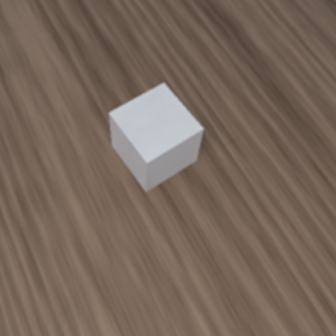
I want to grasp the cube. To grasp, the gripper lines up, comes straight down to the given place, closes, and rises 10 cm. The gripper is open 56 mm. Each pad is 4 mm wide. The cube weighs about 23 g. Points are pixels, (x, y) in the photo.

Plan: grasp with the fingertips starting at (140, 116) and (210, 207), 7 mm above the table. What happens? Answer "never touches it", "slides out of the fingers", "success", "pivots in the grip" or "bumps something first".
success
